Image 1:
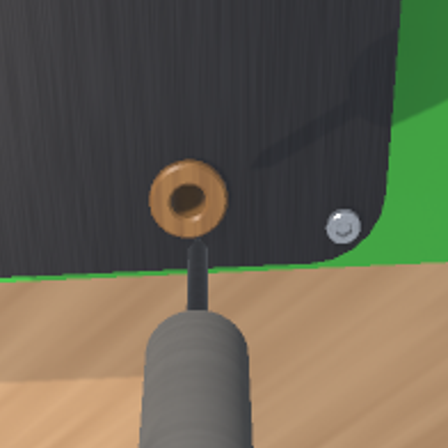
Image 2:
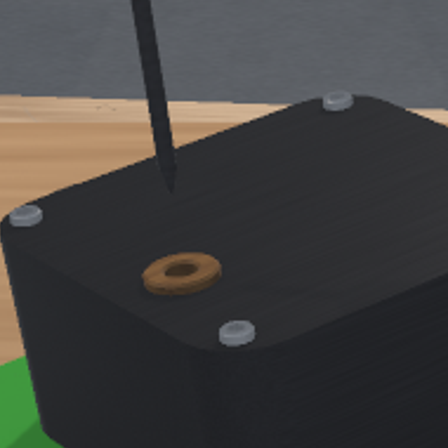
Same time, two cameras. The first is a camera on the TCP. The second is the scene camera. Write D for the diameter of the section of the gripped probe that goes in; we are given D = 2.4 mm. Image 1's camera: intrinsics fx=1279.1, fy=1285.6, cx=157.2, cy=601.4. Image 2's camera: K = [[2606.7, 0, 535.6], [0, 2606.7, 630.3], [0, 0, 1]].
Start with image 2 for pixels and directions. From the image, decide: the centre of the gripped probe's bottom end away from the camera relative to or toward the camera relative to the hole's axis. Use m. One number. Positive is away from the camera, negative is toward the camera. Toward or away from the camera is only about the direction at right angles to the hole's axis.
-0.0007
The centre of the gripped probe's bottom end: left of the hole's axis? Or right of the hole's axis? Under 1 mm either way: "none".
none
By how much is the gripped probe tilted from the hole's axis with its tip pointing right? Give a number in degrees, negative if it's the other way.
-1
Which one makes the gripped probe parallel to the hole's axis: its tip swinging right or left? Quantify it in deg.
Right, 1°
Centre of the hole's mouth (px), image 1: (188, 202)
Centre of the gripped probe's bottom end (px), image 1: (198, 238)
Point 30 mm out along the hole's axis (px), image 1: (196, 319)
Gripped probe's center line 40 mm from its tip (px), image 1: (196, 408)
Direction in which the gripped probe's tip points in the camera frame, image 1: [0.03, -0.64, 0.77]
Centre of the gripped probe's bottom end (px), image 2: (172, 194)
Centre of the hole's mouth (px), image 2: (181, 268)
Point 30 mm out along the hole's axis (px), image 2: (141, 50)
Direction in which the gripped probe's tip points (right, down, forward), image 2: [0.08, 0.86, 0.50]
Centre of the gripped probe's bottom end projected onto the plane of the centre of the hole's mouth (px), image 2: (185, 269)
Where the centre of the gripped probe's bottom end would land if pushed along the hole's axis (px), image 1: (195, 201)
